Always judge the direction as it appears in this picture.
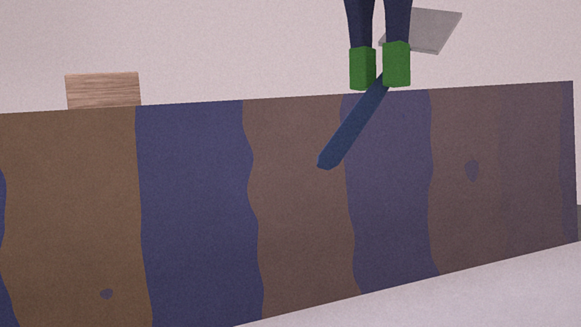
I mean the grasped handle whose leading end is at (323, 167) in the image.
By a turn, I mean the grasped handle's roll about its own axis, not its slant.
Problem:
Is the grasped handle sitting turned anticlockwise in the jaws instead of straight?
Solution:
No
